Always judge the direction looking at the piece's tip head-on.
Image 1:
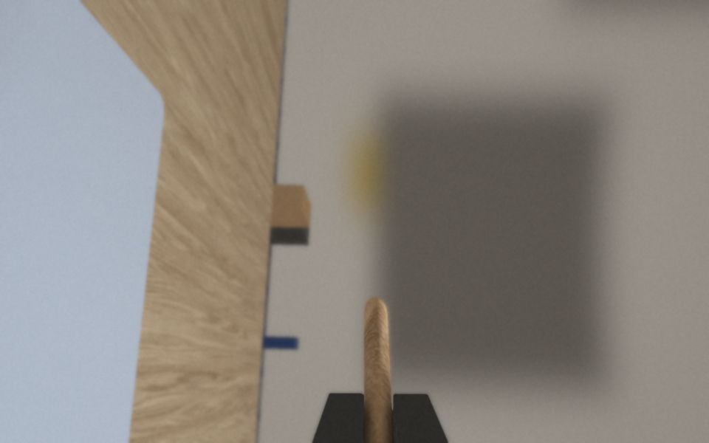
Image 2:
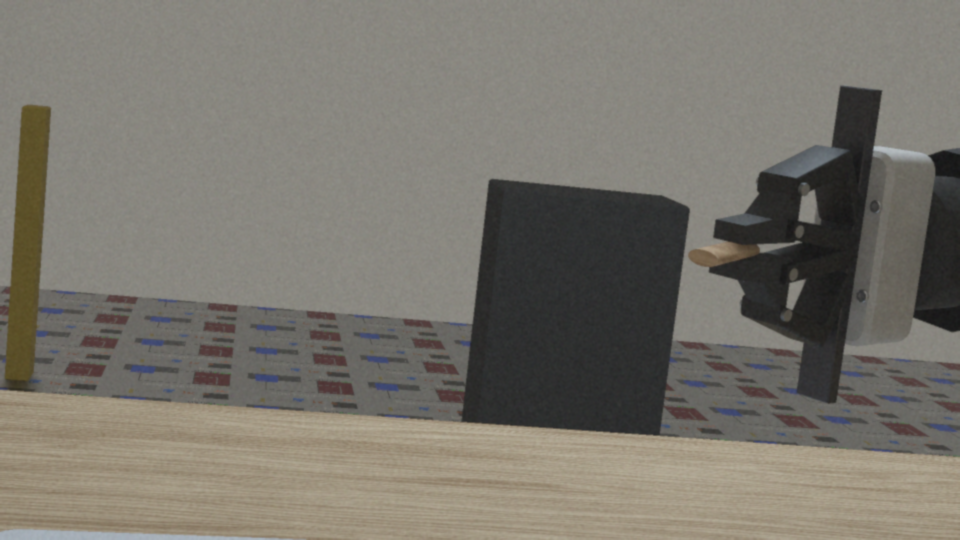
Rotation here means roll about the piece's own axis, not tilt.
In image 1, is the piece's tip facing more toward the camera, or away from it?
away
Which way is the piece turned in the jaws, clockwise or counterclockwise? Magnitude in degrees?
clockwise, 4°
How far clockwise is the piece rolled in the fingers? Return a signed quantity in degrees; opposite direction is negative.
4
